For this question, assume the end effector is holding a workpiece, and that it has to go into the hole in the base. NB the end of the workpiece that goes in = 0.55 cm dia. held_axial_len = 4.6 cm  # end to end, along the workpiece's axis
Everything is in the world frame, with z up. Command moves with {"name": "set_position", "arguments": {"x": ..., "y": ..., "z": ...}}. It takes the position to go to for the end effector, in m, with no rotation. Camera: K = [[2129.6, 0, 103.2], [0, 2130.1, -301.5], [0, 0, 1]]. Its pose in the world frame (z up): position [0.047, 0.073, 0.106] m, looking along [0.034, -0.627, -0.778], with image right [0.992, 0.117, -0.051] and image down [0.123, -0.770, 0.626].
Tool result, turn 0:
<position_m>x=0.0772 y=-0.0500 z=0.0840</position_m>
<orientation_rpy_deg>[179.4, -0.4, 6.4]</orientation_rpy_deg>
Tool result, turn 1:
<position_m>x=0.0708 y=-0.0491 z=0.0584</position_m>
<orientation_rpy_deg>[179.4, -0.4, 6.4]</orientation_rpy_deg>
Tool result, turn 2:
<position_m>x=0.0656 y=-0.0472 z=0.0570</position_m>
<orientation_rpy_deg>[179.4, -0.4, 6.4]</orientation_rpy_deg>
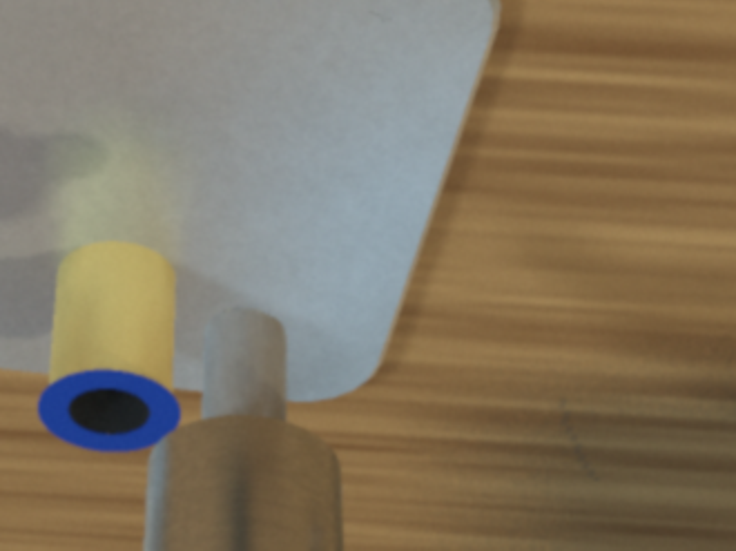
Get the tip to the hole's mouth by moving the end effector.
{"name": "set_position", "arguments": {"x": 0.0586, "y": -0.0679, "z": 0.0514}}
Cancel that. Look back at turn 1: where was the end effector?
x=0.0708 y=-0.0491 z=0.0584
